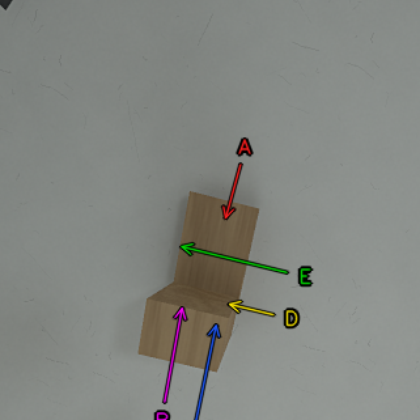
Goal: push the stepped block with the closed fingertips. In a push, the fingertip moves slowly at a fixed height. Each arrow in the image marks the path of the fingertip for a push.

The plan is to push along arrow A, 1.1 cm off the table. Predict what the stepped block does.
It slides along with almost no turn.
